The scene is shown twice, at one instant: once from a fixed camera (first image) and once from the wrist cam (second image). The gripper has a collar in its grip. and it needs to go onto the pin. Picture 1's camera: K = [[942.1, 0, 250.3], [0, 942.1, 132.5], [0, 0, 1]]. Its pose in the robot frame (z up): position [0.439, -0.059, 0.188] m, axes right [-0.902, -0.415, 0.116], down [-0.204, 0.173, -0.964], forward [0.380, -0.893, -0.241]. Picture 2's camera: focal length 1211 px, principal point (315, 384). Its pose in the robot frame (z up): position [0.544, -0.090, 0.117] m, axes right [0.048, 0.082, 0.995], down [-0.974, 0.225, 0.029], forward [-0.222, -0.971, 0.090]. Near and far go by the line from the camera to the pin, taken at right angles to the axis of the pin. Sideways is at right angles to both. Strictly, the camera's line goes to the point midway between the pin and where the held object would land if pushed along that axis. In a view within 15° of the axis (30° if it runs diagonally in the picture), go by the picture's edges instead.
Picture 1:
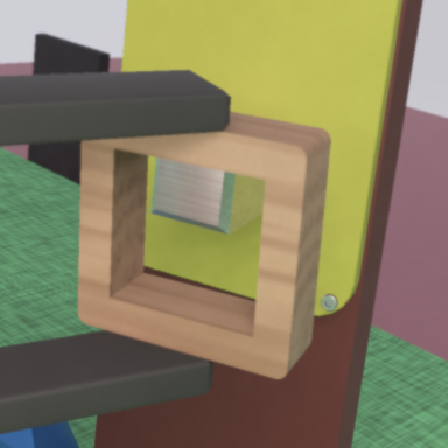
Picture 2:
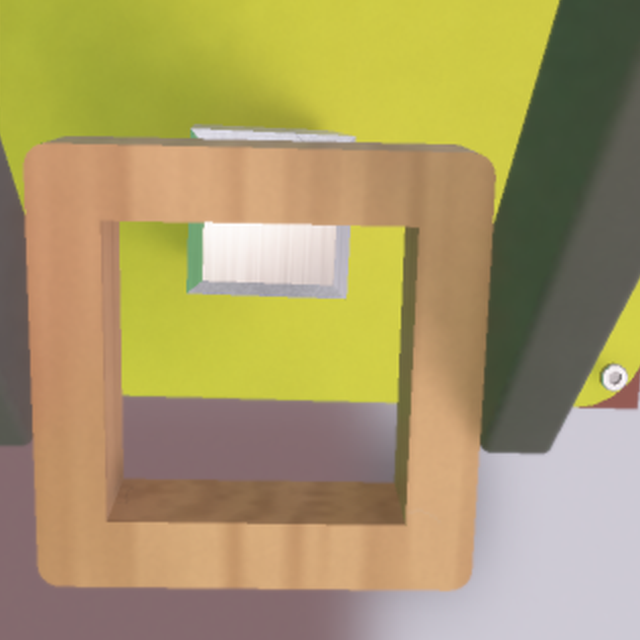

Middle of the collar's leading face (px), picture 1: (214, 219)
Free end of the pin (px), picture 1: (189, 183)
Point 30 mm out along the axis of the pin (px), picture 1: (117, 217)
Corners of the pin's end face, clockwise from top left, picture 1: (161, 140), (226, 156), (218, 226), (154, 209)
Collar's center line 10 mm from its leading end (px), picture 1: (192, 235)
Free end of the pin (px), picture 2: (270, 217)
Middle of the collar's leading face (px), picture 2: (260, 348)
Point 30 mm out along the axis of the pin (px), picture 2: (284, 244)
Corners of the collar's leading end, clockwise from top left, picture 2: (49, 135), (475, 144), (453, 542), (61, 537)
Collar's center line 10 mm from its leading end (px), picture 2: (259, 369)
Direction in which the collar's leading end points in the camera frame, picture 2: [-0.03, -0.25, 0.97]
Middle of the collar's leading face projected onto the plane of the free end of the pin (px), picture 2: (256, 325)
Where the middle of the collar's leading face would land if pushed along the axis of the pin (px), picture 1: (243, 202)
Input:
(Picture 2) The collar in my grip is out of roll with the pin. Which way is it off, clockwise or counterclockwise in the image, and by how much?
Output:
Counterclockwise, by 2°.
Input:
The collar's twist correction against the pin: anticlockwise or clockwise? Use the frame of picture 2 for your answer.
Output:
The twist correction is clockwise.
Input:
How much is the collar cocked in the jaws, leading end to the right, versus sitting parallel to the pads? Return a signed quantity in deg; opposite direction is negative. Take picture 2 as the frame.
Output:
0
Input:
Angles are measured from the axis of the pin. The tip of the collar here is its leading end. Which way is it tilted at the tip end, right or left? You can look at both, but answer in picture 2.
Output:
right
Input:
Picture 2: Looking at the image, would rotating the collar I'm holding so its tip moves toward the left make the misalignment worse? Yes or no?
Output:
No
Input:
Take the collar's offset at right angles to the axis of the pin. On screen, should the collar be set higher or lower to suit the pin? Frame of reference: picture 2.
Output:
higher
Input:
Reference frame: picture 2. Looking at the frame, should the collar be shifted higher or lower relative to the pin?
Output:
Higher
